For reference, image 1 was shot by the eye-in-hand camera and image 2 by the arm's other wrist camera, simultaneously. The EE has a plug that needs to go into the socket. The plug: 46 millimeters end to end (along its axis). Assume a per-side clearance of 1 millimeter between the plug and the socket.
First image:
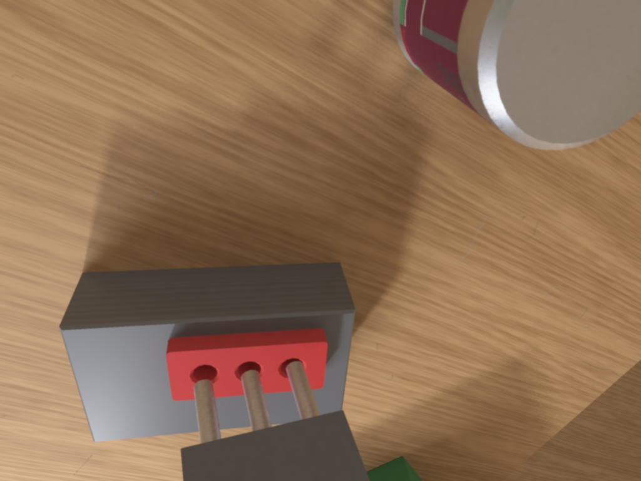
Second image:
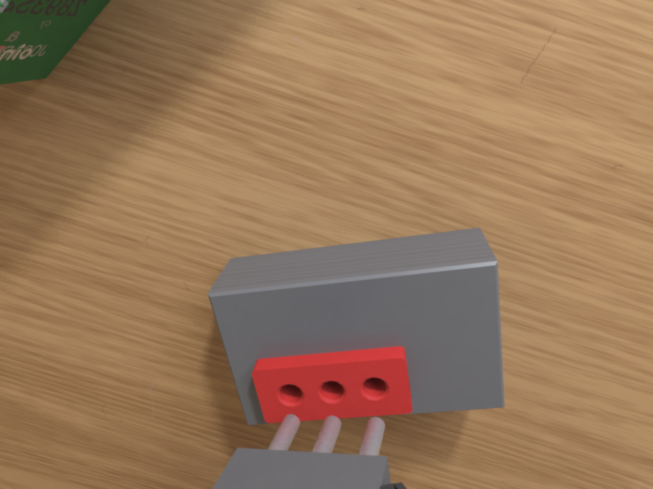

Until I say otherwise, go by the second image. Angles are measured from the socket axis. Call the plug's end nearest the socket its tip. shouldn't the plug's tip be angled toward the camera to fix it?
yes
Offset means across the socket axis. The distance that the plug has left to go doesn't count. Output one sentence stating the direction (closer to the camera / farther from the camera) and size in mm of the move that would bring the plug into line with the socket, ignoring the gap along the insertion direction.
Move it 5.1 mm closer to the camera.
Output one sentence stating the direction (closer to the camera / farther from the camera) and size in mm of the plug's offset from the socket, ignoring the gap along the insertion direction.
The plug is 5.1 mm farther from the camera.
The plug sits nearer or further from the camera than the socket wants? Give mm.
Further, 5.1 mm.
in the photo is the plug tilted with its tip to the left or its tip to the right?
right
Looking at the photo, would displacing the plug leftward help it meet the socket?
Yes
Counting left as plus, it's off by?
-1.3 mm
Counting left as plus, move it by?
1.3 mm
